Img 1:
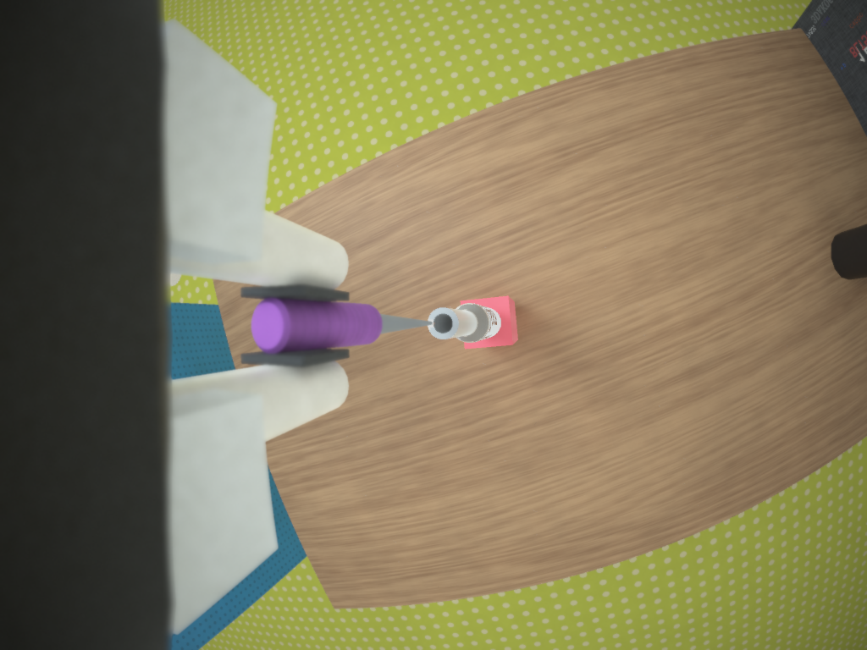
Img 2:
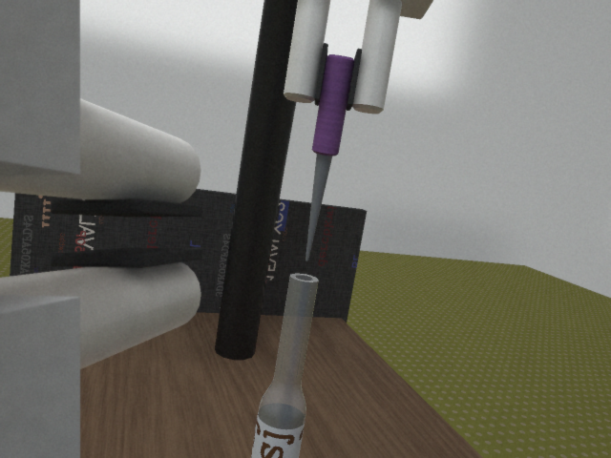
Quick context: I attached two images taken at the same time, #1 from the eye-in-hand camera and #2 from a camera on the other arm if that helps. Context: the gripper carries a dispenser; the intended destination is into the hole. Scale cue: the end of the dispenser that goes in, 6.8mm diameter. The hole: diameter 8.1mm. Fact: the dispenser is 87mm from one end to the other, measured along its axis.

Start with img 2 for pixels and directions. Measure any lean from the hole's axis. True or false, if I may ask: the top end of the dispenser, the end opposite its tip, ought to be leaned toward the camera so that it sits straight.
False
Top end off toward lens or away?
toward
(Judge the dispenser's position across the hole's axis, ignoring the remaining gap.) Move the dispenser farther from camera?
Yes
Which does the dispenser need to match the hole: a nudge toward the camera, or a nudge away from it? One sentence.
It needs a nudge away from the camera.
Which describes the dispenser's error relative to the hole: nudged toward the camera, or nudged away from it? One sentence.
It's nudged toward the camera.
